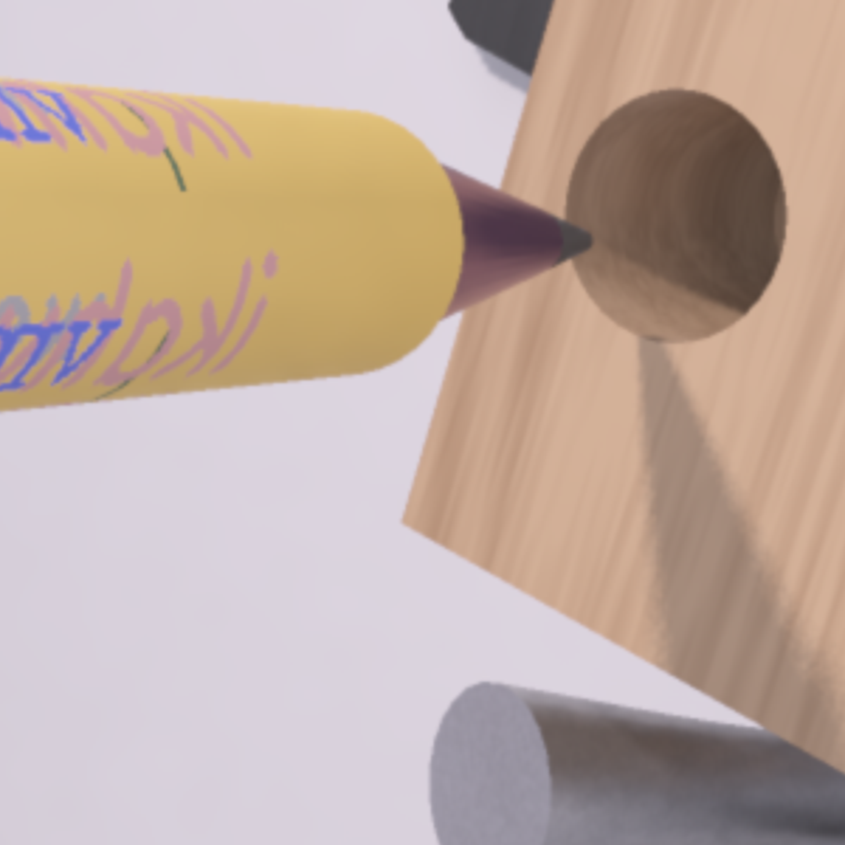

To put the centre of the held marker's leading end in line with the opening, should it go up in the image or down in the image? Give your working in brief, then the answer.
Leading end at (582, 240), opening at (671, 216)
Gap along the axis ≈ 8.2 mm
Pushed straight in, it lands at (642, 240)
Its miss has a component of 24.5 px down in the image
Scale that way ≈ 12.99 px/mm
Offset = 24.5 / 12.99 = 1.9 mm
=> up
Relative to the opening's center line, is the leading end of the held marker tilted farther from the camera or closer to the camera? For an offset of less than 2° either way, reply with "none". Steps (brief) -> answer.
Leading end at (582, 240)
50 mm back along its center line: (239, 242)
If it were straight, that would be at (108, 242)
The difference has a component of 120.1 px closer to the camera
At about 12.33 px/mm, that's 120.1 / 12.33 = 9.7 mm
Its back end leans asin(9.7 / 50) = 11° that way, so its leading end points farther from the camera
=> farther
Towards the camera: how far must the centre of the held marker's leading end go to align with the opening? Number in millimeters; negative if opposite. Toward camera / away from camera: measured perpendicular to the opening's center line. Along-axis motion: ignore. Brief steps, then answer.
Leading end at (582, 240), opening at (671, 216)
Gap along the axis ≈ 8.2 mm
Pushed straight in, it lands at (642, 240)
Its miss has a component of 28.9 px farther from the camera
Scale that way ≈ 11.27 px/mm
Offset = 28.9 / 11.27 = 2.6 mm
=> +2.6
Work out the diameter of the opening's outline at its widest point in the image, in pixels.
254
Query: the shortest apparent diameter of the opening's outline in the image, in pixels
220
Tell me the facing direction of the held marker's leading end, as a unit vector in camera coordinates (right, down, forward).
[0.56, 0.00, 0.83]
